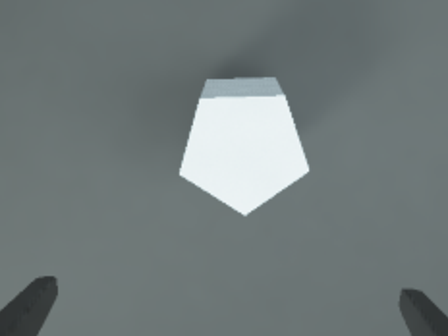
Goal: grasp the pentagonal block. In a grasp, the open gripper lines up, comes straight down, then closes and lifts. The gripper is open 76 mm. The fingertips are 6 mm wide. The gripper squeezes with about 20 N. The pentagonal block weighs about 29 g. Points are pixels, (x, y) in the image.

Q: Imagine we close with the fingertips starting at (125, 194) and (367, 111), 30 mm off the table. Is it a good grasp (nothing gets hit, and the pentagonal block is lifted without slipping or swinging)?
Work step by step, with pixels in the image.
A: Way in: clear.
The fingers overlap it by 3 mm from their tips.
Width at the pads: 35 mm
Once gripped, the pads press on it head-on.
Weight: about 29 g
Center of mass: (242, 136), 2 mm horizontally from the middle of where it's gripped
The pads can hold that.
Answer: Yes.
